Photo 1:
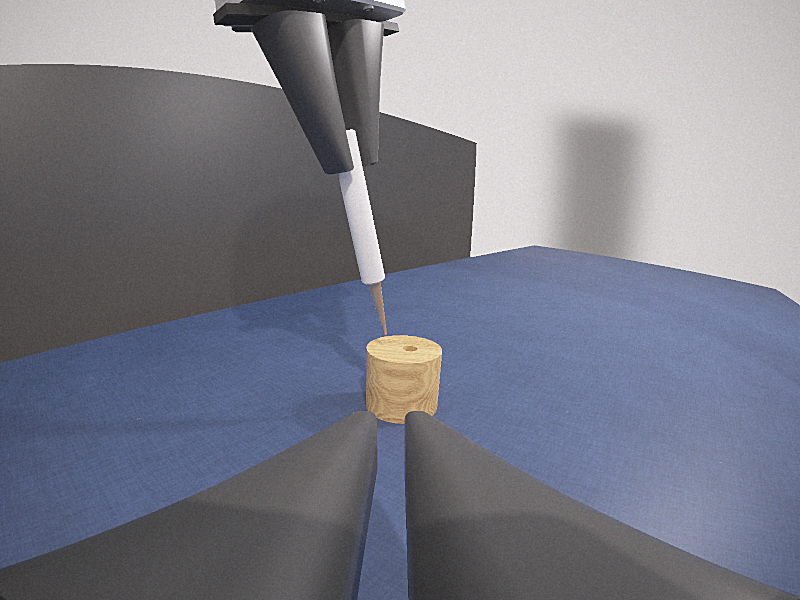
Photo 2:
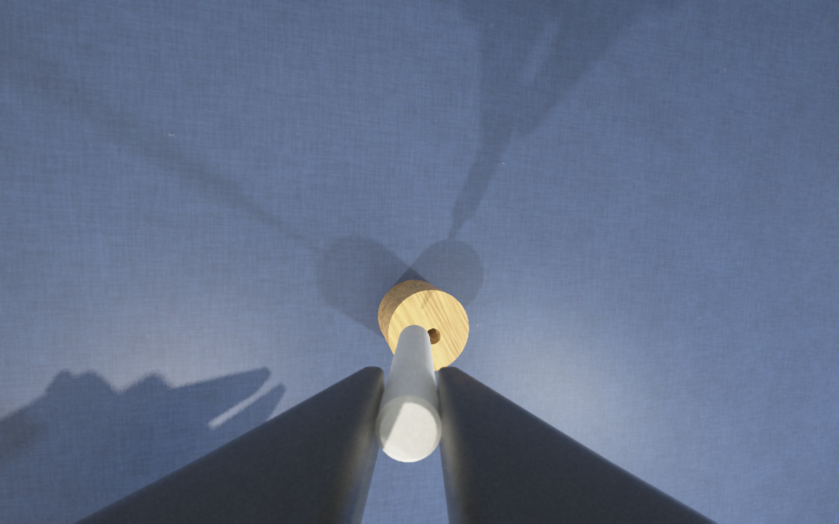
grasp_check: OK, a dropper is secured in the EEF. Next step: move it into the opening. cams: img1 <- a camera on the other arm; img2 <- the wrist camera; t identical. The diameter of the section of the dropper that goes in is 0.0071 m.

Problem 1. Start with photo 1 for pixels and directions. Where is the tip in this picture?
(385, 334)
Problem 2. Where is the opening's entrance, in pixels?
(410, 348)
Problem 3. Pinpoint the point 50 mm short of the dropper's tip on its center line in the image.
(367, 249)
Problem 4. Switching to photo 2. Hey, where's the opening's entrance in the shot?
(432, 336)
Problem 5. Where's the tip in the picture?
(415, 325)
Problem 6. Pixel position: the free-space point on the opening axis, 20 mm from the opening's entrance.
(444, 348)
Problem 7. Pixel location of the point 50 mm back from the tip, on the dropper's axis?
(413, 350)
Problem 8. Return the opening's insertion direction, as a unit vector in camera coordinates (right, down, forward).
[-0.25, -0.09, 0.96]
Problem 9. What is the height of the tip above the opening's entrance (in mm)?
10 mm
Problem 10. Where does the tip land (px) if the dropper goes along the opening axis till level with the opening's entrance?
(410, 320)
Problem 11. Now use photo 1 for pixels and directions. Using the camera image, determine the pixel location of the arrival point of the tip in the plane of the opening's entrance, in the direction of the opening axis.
(385, 350)
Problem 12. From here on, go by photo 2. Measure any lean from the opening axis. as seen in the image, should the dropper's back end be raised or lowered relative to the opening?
it should be lowered.
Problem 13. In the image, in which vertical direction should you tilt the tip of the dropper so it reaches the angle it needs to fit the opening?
Up
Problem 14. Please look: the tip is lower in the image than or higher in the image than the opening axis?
Higher
